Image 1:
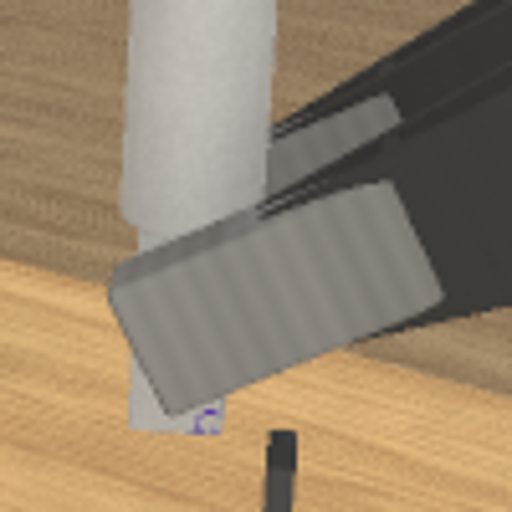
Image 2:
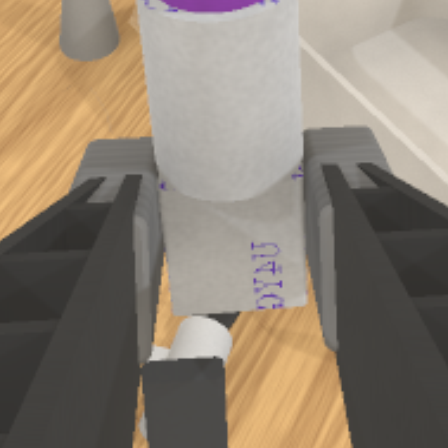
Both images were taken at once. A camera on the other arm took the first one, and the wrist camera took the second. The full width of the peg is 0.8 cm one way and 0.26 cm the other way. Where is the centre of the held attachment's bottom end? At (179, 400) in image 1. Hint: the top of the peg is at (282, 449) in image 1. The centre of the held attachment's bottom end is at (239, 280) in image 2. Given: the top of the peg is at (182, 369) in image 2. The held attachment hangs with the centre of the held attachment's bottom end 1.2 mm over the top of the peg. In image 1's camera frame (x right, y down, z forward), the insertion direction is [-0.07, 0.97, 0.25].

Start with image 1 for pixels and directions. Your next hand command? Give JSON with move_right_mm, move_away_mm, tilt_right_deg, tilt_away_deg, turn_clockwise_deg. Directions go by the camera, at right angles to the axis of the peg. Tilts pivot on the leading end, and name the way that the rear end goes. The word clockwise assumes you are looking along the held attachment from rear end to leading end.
{"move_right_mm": 9.1, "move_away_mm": -5.9, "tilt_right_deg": 0, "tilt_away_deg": 2, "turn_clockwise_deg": 0}
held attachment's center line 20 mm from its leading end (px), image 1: (193, 185)
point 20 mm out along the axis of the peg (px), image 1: (299, 228)
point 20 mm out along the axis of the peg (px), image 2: (172, 224)
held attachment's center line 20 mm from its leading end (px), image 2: (228, 137)
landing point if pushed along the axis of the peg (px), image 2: (239, 289)
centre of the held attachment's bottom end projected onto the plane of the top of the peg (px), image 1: (179, 413)
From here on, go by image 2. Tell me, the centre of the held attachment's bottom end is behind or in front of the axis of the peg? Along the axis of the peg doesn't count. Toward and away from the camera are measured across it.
behind
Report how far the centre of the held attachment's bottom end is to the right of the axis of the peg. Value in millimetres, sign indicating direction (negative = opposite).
6.0
